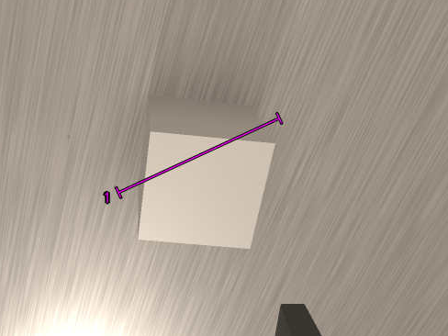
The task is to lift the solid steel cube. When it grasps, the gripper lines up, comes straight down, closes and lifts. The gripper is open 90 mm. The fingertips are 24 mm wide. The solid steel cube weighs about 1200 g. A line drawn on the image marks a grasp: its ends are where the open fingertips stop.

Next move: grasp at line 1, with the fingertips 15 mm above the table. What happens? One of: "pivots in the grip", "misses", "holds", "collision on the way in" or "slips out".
holds
